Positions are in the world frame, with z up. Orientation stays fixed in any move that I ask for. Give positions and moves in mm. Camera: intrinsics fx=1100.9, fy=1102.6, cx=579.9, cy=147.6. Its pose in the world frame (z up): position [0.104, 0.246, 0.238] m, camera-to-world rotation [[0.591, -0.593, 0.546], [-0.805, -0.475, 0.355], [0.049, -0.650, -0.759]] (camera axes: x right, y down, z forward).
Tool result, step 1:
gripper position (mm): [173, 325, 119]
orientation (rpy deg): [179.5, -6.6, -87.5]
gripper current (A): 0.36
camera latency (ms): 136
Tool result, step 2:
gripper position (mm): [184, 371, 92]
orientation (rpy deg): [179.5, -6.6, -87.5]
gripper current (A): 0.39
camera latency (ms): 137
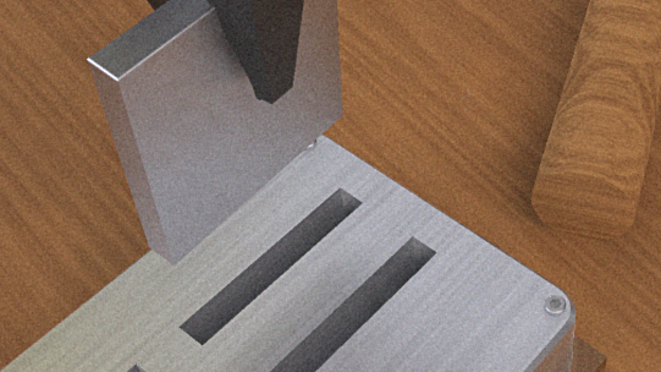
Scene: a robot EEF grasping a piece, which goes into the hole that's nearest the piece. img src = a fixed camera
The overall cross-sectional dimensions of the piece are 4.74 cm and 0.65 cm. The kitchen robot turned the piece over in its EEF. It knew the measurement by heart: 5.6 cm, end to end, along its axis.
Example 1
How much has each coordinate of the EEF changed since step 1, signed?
[11, 46, -27]
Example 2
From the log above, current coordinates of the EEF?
[184, 371, 92]
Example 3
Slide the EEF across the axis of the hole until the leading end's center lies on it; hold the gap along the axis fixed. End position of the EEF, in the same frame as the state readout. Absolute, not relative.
[184, 371, 92]
